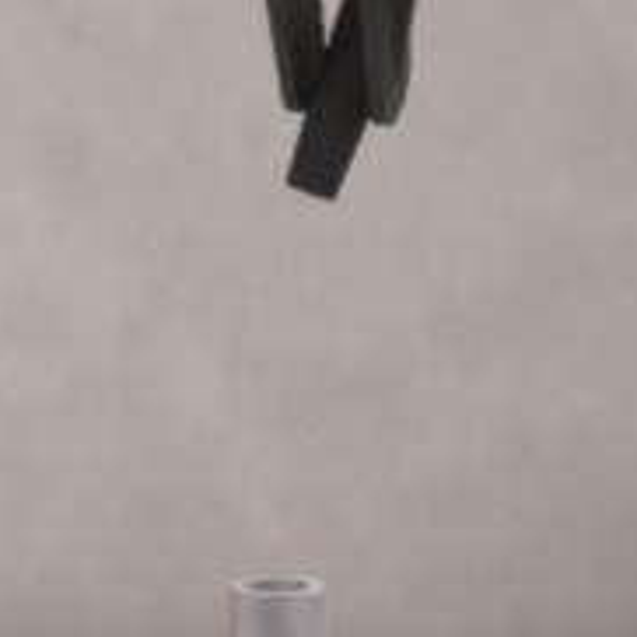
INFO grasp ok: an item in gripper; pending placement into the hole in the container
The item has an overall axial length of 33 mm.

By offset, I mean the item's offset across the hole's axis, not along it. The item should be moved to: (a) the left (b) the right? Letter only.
a
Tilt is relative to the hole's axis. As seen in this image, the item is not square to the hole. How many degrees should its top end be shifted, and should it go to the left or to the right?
20 degrees, to the left
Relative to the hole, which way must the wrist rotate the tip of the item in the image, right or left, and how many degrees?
Right, 20 degrees
